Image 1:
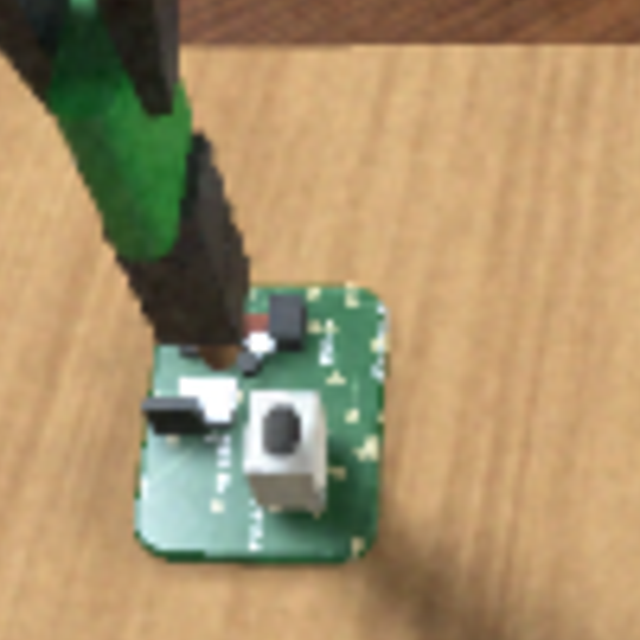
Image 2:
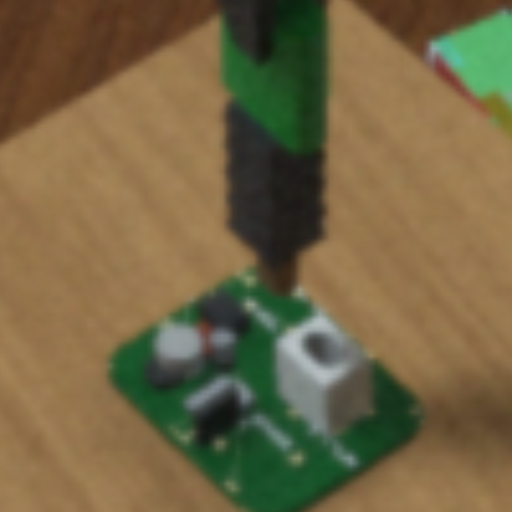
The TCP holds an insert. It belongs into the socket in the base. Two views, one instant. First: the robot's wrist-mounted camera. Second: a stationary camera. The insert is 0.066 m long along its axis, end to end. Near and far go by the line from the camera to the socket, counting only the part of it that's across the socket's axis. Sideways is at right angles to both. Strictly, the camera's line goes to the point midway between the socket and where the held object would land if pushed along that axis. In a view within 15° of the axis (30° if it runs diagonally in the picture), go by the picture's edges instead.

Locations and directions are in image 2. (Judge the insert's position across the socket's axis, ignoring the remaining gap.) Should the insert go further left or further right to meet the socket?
right
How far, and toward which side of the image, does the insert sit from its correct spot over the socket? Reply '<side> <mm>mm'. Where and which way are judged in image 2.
left 6.9mm
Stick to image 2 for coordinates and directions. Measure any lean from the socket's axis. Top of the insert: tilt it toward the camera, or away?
Away
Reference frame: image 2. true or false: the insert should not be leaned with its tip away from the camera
true
